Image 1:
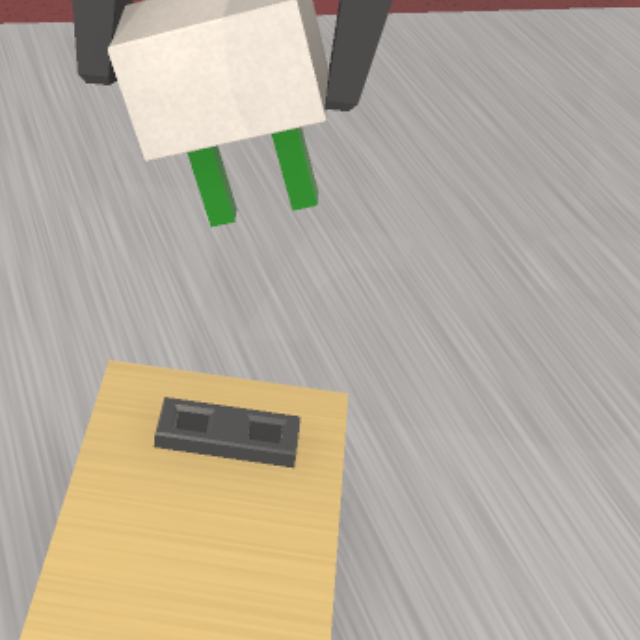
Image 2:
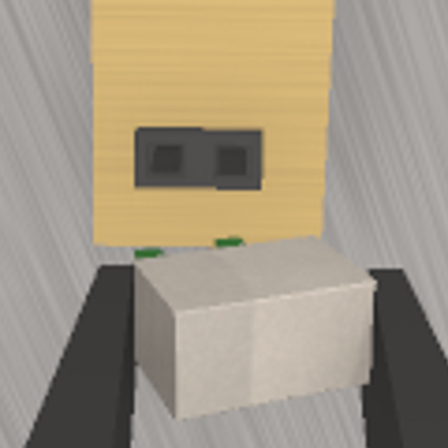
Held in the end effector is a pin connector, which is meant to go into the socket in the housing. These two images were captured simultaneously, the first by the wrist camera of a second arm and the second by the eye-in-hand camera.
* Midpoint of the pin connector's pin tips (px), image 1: (264, 210)
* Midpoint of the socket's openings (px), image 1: (228, 423)
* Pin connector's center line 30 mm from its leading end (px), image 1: (208, 16)
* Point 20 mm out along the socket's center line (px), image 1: (243, 319)
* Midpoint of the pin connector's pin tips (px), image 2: (187, 255)
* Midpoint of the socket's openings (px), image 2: (199, 161)
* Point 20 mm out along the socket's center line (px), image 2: (196, 206)
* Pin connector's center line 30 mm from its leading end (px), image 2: (272, 343)
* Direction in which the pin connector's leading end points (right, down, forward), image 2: [-0.37, -0.18, 0.91]
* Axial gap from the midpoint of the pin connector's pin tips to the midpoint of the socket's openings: 39.1 mm
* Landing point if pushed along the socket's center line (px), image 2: (193, 158)
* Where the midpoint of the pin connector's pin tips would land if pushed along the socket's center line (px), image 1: (234, 426)
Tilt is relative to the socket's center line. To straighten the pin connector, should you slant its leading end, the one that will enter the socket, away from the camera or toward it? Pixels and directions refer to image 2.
toward
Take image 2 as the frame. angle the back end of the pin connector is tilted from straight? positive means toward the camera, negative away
+6°
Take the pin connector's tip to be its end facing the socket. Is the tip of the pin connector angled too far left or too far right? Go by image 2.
Too far left
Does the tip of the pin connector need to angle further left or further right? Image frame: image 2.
Further right
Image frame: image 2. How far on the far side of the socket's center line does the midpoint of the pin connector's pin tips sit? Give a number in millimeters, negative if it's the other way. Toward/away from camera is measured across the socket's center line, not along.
-0.6
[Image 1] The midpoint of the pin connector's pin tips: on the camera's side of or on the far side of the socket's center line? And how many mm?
Camera's side, 0.6 mm
